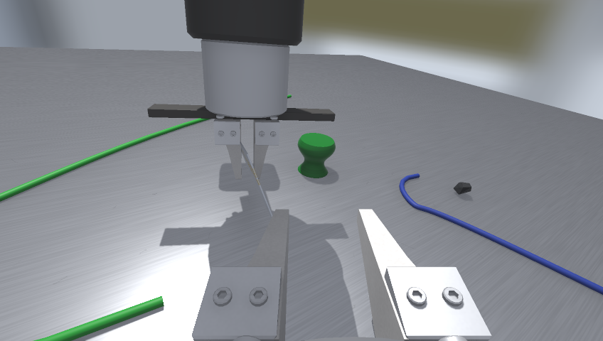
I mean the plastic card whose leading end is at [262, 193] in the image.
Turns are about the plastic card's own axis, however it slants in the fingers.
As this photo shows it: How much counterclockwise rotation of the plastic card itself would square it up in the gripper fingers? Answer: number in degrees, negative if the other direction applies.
-20
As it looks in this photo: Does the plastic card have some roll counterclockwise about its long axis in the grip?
Yes
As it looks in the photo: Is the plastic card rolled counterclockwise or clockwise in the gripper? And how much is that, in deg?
Counterclockwise, 20°
